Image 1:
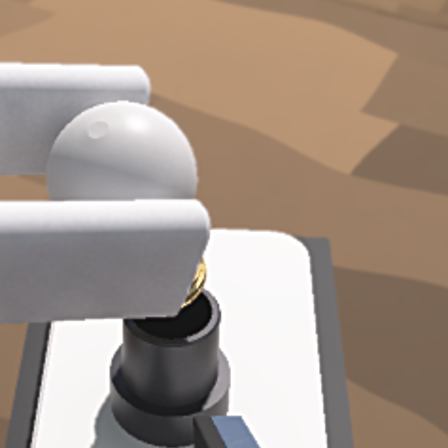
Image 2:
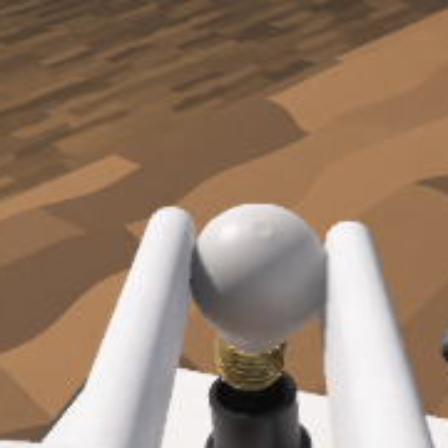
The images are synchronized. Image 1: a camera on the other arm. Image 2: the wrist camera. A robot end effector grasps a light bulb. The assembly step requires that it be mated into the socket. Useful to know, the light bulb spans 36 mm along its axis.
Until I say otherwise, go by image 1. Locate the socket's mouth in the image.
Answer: [171, 309]

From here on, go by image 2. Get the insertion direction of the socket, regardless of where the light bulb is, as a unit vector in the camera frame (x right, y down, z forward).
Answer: [0.08, 0.88, 0.48]

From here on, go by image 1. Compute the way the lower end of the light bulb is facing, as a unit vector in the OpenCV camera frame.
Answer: [0.32, 0.68, 0.66]

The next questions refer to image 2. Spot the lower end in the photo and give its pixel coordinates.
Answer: [249, 361]

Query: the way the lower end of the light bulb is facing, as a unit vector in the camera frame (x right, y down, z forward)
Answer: [-0.05, 0.66, 0.75]

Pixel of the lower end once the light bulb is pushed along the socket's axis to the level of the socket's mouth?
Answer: [252, 390]

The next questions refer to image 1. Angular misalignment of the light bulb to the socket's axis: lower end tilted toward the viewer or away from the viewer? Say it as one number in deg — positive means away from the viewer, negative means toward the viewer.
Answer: +14

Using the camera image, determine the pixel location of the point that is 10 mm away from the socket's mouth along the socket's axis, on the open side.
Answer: [172, 260]

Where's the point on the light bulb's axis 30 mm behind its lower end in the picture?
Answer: [110, 156]

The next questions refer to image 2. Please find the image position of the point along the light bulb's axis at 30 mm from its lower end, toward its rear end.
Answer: [259, 253]

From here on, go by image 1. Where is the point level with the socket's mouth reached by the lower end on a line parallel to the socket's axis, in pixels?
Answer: [170, 309]

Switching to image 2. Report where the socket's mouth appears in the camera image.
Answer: [252, 390]

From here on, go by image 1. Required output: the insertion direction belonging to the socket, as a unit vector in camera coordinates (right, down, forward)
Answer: [0.03, 0.85, 0.52]

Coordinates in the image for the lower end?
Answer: [170, 278]
